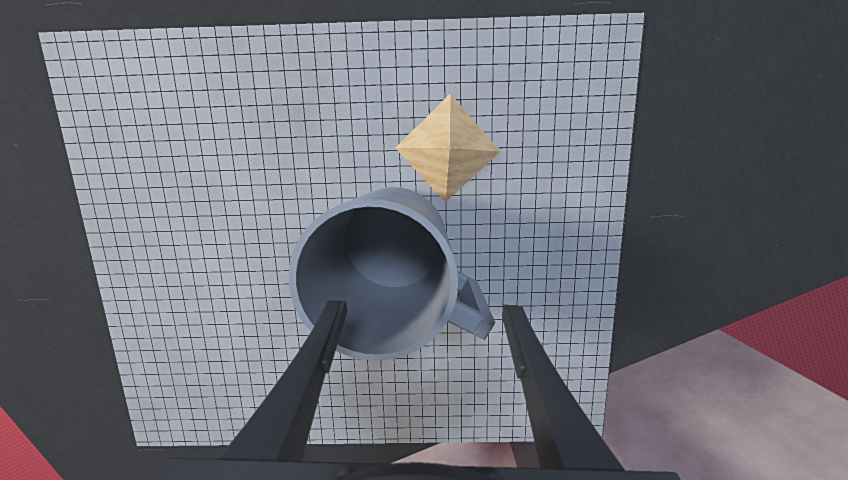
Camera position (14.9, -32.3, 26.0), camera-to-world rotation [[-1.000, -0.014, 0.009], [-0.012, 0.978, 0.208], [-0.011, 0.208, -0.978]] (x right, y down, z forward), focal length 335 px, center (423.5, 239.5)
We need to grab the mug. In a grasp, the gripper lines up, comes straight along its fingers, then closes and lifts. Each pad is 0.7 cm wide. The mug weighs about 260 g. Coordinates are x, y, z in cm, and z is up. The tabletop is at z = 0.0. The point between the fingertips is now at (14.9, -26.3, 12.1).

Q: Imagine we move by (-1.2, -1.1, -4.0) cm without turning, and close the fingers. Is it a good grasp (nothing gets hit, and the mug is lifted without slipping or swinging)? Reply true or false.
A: true

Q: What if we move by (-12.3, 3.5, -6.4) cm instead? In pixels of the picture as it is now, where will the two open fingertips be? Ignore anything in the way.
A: (561, 320) and (668, 323)

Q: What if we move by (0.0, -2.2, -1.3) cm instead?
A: (351, 251) and (499, 254)

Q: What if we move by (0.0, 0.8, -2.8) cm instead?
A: (360, 298) and (489, 301)

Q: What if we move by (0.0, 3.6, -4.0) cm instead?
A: (365, 336) and (483, 339)

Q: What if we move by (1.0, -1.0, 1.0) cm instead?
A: (316, 292) and (484, 296)

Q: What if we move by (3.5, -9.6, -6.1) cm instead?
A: (304, 100) and (426, 103)

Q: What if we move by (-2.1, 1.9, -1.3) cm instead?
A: (396, 331) and (536, 335)
